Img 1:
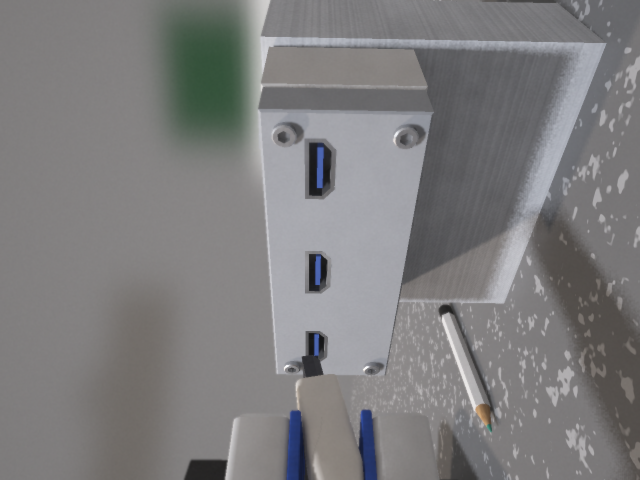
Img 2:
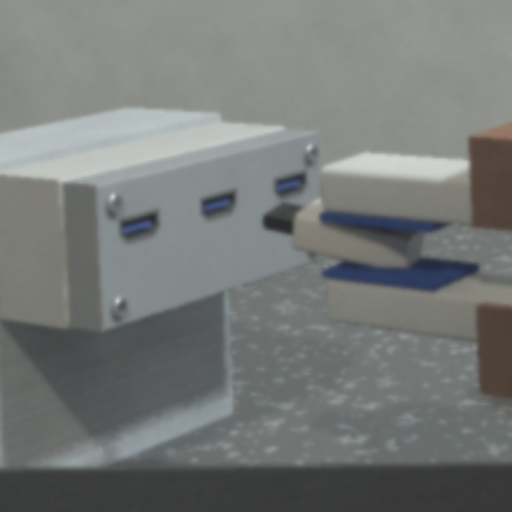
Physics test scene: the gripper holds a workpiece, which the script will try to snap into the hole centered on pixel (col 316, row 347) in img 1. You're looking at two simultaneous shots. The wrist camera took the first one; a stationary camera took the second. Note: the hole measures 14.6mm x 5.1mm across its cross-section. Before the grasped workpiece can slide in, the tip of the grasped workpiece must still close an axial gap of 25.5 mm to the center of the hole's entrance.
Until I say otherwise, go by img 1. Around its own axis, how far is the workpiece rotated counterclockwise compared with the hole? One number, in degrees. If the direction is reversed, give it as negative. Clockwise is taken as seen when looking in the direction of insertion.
2
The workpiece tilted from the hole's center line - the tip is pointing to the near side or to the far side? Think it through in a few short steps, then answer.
If it were straight, the workpiece would be seen about 57° from end-on
It's seen about 43° from end-on
Its rear end leans 57 - 43 = 14° to the near side, so its tip points to the far side
Answer: far side
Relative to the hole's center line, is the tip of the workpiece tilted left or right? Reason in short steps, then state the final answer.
Tip at [311, 375]
20 mm back along its center line: [326, 438]
If it were straight, that would be at [310, 453]
The difference has a component of 15.5 px right
At about 4.52 px/mm, that's 15.5 / 4.52 = 3.4 mm
Its rear end leans asin(3.4 / 20) = 10° that way, so its tip points left
Answer: left
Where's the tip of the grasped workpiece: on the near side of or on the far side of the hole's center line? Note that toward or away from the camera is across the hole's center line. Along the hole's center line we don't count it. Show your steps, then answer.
Img 1: tip at [311, 375], hole at [316, 347]
Img 2: tip at [271, 216], hole at [139, 227]
Let g be the gap along the axis, d the offset away from img 1's camera, and s the offset to the right in img 1
s ≈ -1.2 mm
In img 1 it looks 7.1 mm out along the axis: 0.8 g + 0.6 d = 7.1
In img 2 it looks 33.4 mm out along the axis: 0.78 g - 0.61 d + 0.15 s = 33.4
Solving: g = 25.6 mm, d = -22.3 mm
Answer: near side
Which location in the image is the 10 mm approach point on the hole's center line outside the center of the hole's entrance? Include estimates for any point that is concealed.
[316, 373]
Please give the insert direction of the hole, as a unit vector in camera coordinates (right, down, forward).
[0.00, -0.66, 0.75]
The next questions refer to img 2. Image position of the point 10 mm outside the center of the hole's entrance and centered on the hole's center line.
[170, 230]
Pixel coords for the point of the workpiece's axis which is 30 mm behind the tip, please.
[383, 240]
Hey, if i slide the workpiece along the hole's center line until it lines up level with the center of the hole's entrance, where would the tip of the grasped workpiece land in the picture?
[192, 208]
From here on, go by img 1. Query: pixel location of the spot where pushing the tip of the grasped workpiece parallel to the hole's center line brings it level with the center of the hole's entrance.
[313, 300]
